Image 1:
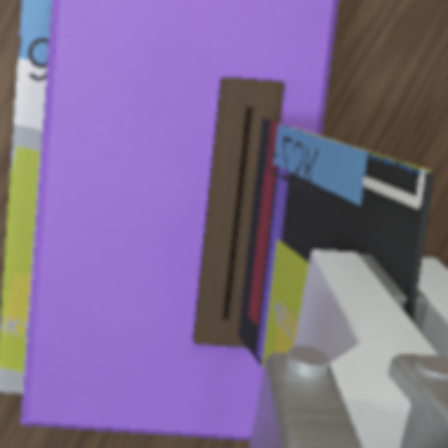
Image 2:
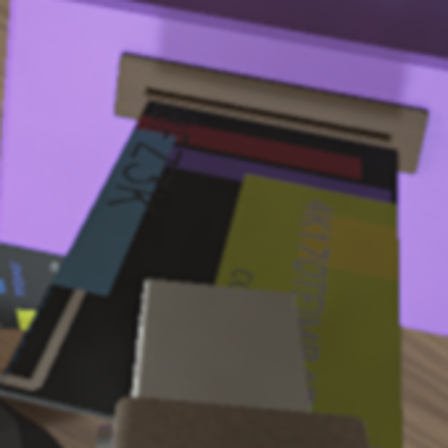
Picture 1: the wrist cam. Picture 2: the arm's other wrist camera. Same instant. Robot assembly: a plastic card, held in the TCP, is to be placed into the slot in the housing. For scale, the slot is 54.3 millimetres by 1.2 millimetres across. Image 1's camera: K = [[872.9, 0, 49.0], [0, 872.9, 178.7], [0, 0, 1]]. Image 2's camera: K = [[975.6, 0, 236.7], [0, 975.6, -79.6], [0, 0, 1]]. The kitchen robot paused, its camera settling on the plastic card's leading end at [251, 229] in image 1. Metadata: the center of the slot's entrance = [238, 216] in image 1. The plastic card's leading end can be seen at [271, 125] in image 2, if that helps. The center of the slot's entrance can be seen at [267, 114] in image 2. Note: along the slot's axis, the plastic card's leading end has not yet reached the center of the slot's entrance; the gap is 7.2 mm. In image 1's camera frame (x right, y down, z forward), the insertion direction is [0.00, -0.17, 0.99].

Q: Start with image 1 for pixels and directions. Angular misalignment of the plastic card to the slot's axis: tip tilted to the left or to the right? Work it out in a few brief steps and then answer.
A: Tip at [251, 229]
30 mm back along its center line: [289, 259]
If it were straight, that would be at [284, 261]
The difference has a component of 4.2 px to the right
At about 4.78 px/mm, that's 4.2 / 4.78 = 0.9 mm
Its back end leans asin(0.9 / 30) = 2° that way, so its tip points to the left
=> Left

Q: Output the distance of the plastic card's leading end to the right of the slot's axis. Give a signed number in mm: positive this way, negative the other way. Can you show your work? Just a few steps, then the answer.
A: Tip at [251, 229], slot at [238, 216]
Gap along the axis ≈ 7.2 mm
Pushed straight in, it lands at [244, 222]
Its miss has a component of 6.7 px to the right
Scale that way ≈ 3.98 px/mm
Offset = 6.7 / 3.98 = 1.7 mm
=> 1.7

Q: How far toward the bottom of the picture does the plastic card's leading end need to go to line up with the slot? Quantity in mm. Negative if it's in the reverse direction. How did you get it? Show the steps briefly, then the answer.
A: Tip at [251, 229], slot at [238, 216]
Gap along the axis ≈ 7.2 mm
Pushed straight in, it lands at [244, 222]
Its miss has a component of 6.4 px toward the bottom of the picture
Scale that way ≈ 3.9 px/mm
Offset = 6.4 / 3.9 = 1.6 mm
=> -1.6
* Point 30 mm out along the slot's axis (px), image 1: [268, 245]
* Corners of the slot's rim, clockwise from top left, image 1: [247, 112], [252, 113], [229, 315], [224, 315]
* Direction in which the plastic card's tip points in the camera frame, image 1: [-0.03, -0.16, 0.99]
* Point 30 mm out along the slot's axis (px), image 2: [249, 191]
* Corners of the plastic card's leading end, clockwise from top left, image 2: [154, 100], [391, 147], [391, 151], [154, 103]
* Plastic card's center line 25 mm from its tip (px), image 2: [256, 187]
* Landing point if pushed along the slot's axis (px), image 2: [275, 108]

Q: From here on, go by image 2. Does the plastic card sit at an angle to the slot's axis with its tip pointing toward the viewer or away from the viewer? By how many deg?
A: Away, 2 deg

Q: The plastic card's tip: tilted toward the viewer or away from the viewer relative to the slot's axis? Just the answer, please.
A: Away
